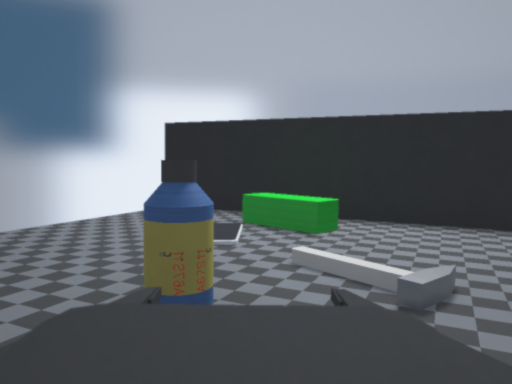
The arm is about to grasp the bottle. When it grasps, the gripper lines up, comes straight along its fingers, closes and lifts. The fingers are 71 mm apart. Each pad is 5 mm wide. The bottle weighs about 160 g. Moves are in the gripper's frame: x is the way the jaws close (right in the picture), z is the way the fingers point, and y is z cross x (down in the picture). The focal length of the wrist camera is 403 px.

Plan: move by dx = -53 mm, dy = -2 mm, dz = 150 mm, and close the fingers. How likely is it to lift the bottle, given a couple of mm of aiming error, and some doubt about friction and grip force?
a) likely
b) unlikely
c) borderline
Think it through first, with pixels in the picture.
Open fingertips: (138, 226) and (228, 227)
Their height above the table: 64 mm
Way in: clear.
The fingers overlap it by 20 mm from their tips.
Width at the pads: 52 mm
Once gripped, the pads press on it about 20° from head-on.
Weight: about 160 g
Center of mass: (179, 243)
The pads can hold that.
Answer: a
